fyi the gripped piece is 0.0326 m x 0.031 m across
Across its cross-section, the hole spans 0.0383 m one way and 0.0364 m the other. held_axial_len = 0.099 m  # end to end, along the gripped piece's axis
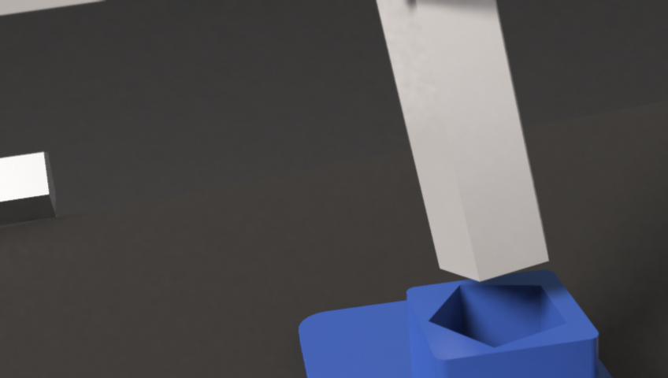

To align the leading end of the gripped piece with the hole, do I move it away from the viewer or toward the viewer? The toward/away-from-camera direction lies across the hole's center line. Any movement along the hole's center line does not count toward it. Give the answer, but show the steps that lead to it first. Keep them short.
Tip at (498, 257), hole at (497, 311)
Gap along the axis ≈ 12.8 mm
Pushed straight in, it lands at (499, 297)
Its miss has a component of 14.0 px away from the viewer
Scale that way ≈ 1.66 px/mm
Offset = 14.0 / 1.66 = 8.4 mm
=> toward

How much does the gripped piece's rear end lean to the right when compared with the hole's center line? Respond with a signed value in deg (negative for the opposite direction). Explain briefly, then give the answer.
Tip at (498, 257)
50 mm back along its center line: (461, 89)
If it were straight, that would be at (493, 90)
The difference has a component of 32.3 px to the left
At about 3.71 px/mm, that's 32.3 / 3.71 = 8.7 mm
Its rear end leans asin(8.7 / 50) = 10° that way, so its tip points to the right
=> -10

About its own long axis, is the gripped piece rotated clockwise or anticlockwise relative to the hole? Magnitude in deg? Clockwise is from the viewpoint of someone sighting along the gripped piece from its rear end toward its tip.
15 degrees clockwise

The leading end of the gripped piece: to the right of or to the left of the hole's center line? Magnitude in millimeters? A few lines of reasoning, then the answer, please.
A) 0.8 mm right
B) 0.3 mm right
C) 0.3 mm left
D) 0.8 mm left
Tip at (498, 257), hole at (497, 311)
Gap along the axis ≈ 12.8 mm
Pushed straight in, it lands at (499, 297)
Its miss has a component of 2.7 px to the right
Scale that way ≈ 3.52 px/mm
Offset = 2.7 / 3.52 = 0.8 mm
=> A

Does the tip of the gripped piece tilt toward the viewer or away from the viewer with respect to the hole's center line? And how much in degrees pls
6 degrees toward

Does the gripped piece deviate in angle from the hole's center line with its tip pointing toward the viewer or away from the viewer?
toward

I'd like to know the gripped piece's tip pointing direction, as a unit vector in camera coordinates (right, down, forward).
[0.24, 0.94, 0.24]

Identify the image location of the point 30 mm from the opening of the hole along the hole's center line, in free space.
(494, 214)

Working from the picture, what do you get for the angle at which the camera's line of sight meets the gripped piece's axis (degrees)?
70

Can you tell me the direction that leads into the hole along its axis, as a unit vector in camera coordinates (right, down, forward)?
[0.08, 0.93, 0.37]
